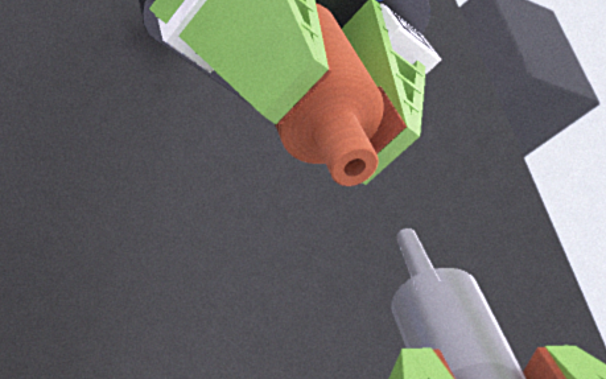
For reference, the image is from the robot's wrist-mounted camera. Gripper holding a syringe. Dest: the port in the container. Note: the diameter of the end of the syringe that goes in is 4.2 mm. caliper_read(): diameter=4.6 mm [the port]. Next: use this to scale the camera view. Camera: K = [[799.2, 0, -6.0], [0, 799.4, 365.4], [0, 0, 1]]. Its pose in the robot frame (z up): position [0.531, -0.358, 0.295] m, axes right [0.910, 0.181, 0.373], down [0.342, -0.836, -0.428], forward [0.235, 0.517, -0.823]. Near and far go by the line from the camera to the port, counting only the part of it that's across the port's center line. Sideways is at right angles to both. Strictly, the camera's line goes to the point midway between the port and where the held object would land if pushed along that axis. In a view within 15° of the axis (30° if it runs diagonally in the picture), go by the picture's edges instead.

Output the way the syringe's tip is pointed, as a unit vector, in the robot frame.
[0.00, 0.97, -0.23]

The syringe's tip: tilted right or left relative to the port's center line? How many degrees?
Right, 2°

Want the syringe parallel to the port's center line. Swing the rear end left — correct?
No

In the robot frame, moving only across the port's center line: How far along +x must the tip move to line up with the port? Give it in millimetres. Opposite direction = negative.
-0.3

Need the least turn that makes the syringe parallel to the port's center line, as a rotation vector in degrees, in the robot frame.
[-1, 1, 2]

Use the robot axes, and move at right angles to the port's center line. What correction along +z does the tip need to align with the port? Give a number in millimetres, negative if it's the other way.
-2.7

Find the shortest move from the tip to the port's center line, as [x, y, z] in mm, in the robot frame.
[-0.3, -0.7, -2.7]
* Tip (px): [405, 235]
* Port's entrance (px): [354, 167]
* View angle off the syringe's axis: 41°
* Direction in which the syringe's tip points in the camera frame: [0.09, -0.71, 0.70]
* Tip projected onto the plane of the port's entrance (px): [364, 158]
